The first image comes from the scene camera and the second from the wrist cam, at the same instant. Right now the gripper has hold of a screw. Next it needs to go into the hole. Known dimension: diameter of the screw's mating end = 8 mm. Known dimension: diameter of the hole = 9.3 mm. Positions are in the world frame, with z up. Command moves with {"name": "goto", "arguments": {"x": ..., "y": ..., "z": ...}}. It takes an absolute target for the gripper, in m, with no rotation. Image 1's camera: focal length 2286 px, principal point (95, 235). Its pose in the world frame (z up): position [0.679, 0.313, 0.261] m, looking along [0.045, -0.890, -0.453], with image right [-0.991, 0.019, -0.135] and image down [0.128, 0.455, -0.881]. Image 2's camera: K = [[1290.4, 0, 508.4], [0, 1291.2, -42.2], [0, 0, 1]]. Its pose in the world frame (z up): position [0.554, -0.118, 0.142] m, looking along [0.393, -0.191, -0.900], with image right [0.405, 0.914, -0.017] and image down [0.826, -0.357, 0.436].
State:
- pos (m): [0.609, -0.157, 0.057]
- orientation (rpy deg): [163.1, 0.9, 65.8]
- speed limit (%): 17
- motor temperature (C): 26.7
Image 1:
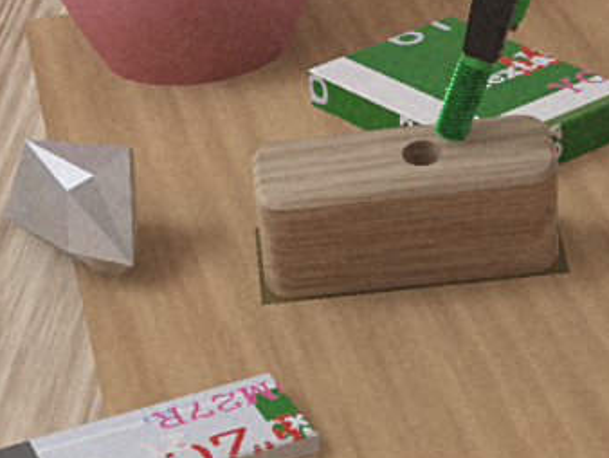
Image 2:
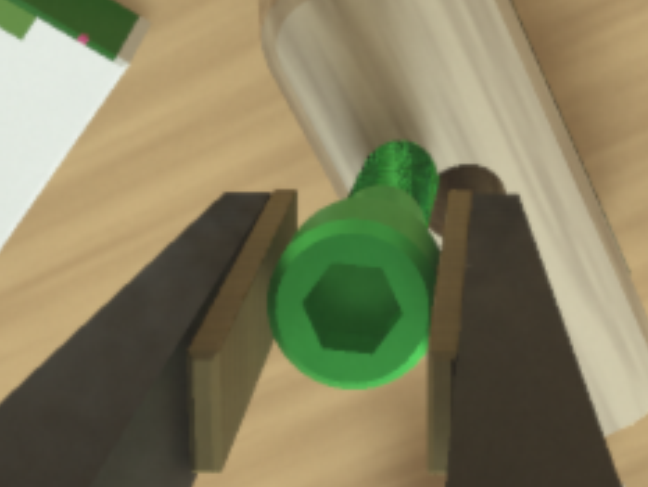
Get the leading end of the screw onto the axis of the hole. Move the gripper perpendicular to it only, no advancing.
{"name": "goto", "arguments": {"x": 0.616, "y": -0.153, "z": 0.056}}
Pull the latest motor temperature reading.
26.7 C
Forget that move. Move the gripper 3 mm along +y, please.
{"name": "goto", "arguments": {"x": 0.609, "y": -0.154, "z": 0.057}}
